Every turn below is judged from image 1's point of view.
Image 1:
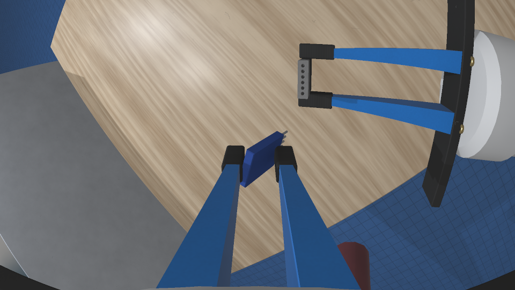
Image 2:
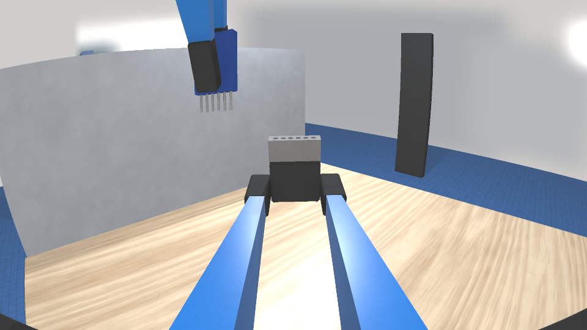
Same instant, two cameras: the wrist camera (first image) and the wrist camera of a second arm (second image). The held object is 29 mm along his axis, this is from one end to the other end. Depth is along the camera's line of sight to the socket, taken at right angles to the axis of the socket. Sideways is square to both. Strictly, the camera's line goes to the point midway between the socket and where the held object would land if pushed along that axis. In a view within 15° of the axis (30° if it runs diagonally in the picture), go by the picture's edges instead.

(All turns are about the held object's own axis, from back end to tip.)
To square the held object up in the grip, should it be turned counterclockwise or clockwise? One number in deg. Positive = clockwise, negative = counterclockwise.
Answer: -16.0

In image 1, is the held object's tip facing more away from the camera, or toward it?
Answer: Away
